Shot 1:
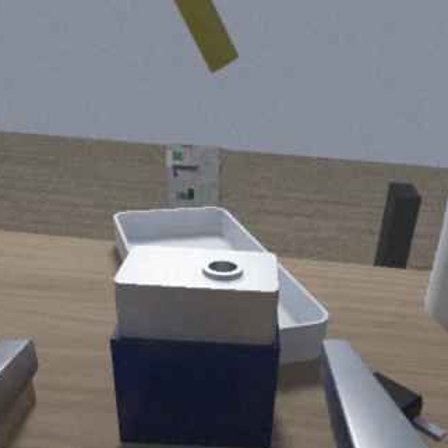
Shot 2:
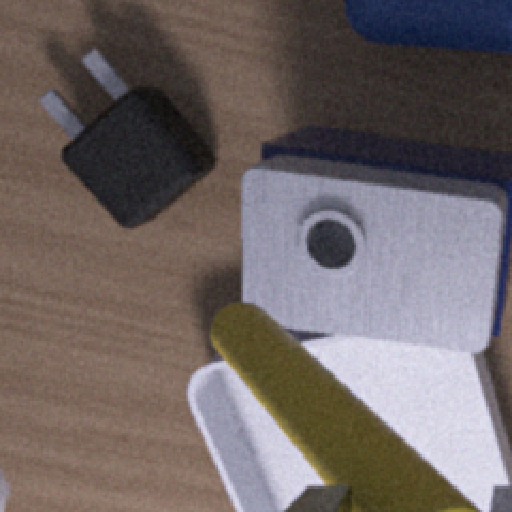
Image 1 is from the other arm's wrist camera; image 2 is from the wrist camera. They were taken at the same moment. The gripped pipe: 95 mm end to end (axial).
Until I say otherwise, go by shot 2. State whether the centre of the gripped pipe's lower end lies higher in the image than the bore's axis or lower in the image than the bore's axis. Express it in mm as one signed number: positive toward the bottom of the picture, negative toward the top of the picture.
0
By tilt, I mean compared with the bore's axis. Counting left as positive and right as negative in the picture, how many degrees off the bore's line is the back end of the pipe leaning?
-31°
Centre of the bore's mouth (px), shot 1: [222, 266]
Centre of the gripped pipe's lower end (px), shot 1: [225, 64]
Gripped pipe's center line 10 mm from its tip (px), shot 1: [211, 37]
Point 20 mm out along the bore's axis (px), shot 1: [224, 224]
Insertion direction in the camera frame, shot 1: [-0.06, 0.86, 0.51]
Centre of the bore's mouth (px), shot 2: [331, 244]
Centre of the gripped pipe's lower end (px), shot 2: [242, 332]
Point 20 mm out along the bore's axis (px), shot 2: [313, 260]
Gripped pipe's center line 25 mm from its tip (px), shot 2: [278, 370]
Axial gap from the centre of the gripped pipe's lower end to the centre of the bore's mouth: 83 mm
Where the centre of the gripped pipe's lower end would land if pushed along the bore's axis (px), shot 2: [336, 244]
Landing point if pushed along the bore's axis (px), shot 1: [219, 266]
